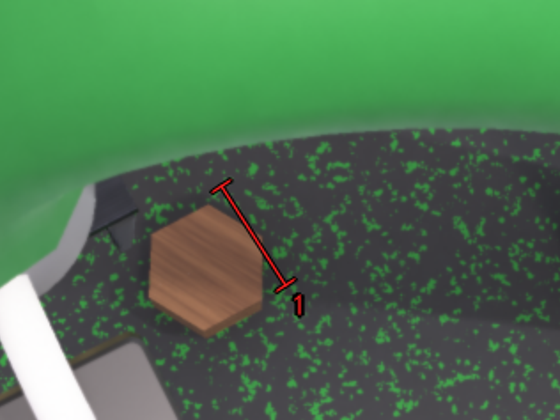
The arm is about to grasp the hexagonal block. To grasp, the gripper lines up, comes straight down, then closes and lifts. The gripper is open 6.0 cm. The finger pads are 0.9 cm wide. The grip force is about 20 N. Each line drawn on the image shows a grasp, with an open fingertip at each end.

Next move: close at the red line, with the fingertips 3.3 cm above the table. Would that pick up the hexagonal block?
No.
